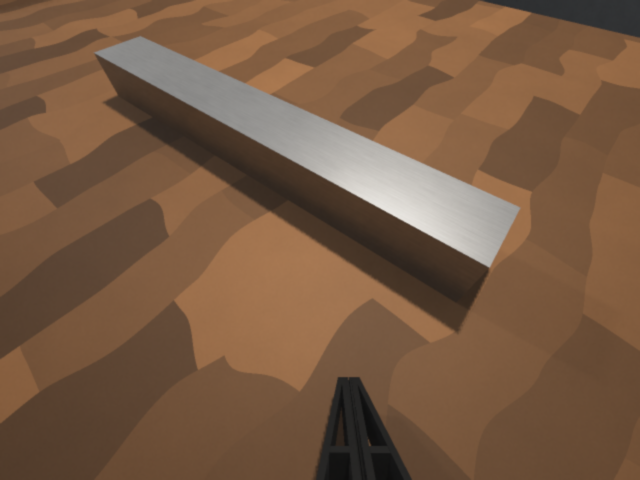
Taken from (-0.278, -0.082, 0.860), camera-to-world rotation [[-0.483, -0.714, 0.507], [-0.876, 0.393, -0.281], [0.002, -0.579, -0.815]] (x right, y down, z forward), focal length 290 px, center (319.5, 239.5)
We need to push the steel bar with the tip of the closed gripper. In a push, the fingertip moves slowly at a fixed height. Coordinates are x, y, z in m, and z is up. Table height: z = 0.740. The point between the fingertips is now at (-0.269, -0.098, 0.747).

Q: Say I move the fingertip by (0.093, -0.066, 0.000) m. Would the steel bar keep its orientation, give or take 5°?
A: No.
